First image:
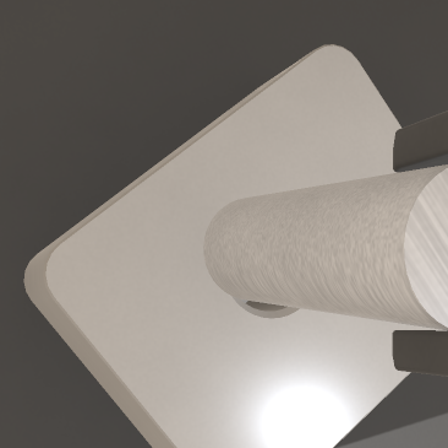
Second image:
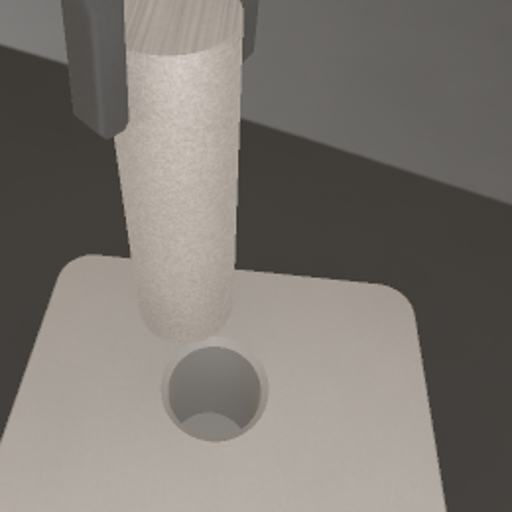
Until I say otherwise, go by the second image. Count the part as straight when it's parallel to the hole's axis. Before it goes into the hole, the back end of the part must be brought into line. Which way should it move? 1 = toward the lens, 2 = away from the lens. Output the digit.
2
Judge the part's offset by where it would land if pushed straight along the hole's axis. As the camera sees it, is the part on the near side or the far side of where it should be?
the far side
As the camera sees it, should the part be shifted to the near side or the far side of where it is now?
the near side
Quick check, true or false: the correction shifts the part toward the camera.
True
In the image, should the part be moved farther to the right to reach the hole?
Yes
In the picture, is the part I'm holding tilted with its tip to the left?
No
